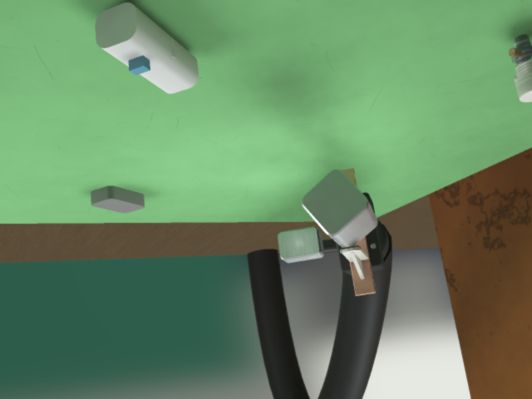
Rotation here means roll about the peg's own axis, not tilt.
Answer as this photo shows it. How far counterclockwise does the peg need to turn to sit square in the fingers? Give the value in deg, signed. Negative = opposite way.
-31
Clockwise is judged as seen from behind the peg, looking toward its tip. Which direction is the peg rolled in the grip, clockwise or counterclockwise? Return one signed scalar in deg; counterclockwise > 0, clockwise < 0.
-31
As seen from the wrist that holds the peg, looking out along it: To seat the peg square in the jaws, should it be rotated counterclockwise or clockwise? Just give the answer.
counterclockwise
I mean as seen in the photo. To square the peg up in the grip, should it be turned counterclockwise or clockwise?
clockwise
